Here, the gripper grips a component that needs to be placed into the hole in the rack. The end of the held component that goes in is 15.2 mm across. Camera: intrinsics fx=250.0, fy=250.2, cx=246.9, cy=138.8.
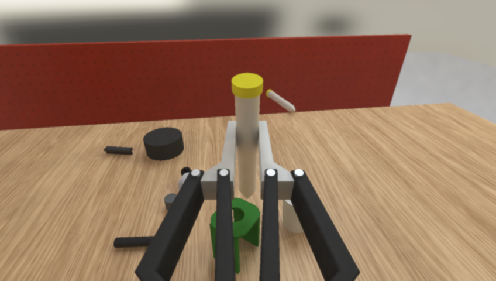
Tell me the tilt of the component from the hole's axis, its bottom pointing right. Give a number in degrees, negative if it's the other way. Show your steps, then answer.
Bottom at (247, 196)
50 mm back along its center line: (247, 157)
If it were straight, that would be at (247, 149)
The difference has a component of 0.2 px left
At about 1.3 px/mm, that's 0.2 / 1.3 = 0.2 mm
Its top leans asin(0.2 / 50) = 0° that way
So: 0
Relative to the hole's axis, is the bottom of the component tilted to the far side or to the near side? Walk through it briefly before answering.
If it were straight, the component would be seen about 46° from end-on
It's seen about 35° from end-on
Its top leans 46 - 35 = 11° to the near side, so its bottom points to the far side
So: far side
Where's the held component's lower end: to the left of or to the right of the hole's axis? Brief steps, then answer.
Bottom at (247, 196), hole at (235, 214)
Gap along the axis ≈ 16.5 mm
Pushed straight in, it lands at (247, 210)
Its miss has a component of 12.2 px right
Scale that way ≈ 1.1 px/mm
Offset = 12.2 / 1.1 = 11.1 mm
So: right
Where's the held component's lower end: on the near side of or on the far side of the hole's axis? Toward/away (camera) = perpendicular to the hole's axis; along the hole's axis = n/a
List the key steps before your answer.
Bottom at (247, 196), hole at (235, 214)
Gap along the axis ≈ 16.5 mm
Pushed straight in, it lands at (247, 210)
Its miss has a component of 3.7 px to the far side
Scale that way ≈ 0.84 px/mm
Offset = 3.7 / 0.84 = 4.4 mm
So: far side
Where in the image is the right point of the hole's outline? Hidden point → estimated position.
(244, 214)
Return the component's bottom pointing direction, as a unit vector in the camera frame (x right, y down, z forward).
[0.00, 0.75, 0.67]
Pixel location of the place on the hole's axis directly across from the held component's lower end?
(234, 201)
